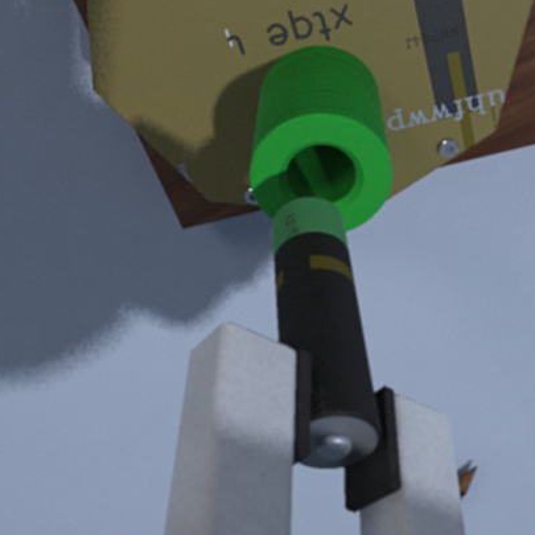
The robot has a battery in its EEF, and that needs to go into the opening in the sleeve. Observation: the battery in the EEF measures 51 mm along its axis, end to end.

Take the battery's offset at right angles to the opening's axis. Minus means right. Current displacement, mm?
2.8 mm
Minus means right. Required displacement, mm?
-2.8 mm
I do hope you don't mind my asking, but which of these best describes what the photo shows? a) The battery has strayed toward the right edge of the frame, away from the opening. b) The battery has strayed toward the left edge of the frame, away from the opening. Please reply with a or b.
b
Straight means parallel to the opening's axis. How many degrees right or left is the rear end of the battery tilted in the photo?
4° right.
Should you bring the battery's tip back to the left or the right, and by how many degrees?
The right, 4°
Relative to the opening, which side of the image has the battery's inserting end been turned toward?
Left
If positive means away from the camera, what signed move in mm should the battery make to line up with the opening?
-3.3 mm
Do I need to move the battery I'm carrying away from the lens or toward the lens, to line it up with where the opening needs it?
I need to move it toward the lens.
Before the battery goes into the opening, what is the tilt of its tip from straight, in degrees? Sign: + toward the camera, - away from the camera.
+4°
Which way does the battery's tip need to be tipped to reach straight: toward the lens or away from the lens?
Away from the lens, by 4°.
